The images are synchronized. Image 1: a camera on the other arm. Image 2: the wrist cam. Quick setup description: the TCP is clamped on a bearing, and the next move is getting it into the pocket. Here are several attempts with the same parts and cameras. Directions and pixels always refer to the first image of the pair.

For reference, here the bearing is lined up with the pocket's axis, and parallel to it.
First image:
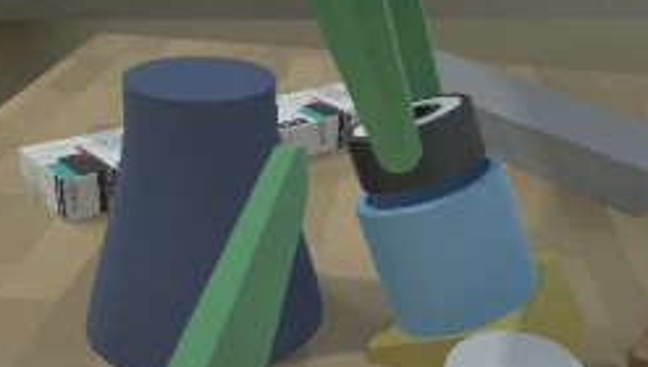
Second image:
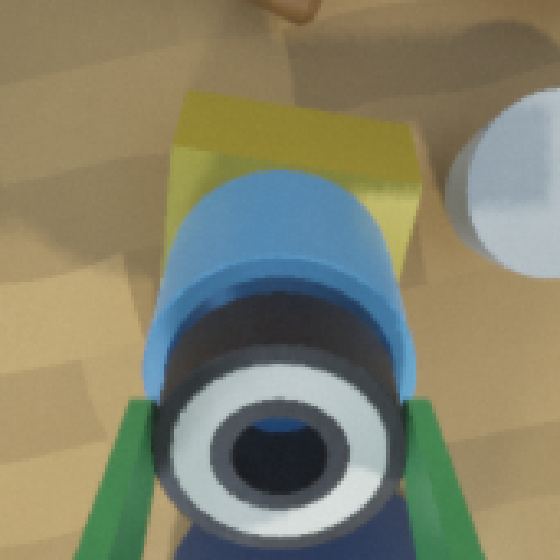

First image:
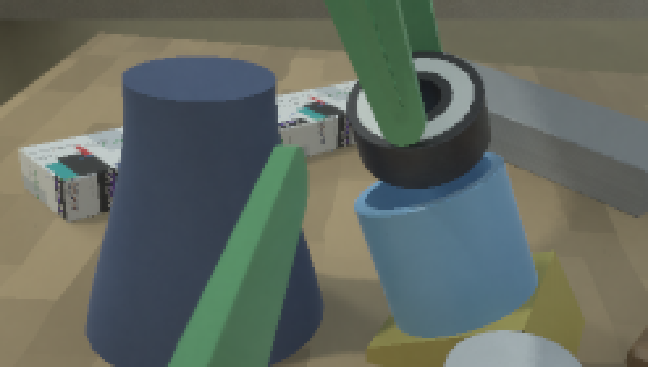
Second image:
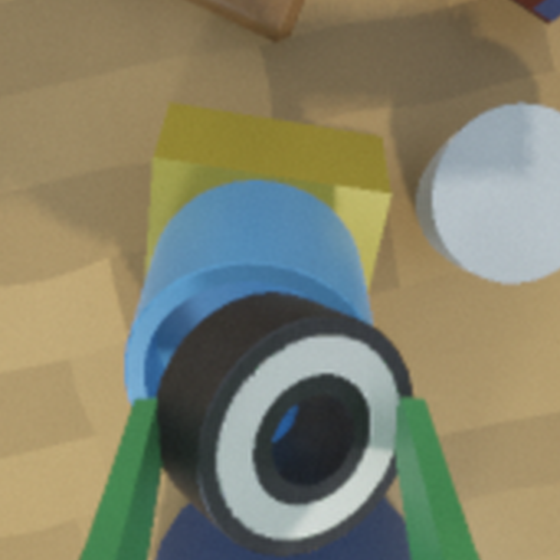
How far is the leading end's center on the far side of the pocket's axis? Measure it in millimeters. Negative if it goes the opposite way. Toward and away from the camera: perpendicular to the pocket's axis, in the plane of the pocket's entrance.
-2
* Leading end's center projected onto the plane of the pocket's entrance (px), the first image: (438, 180)
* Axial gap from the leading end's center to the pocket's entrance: 12 mm
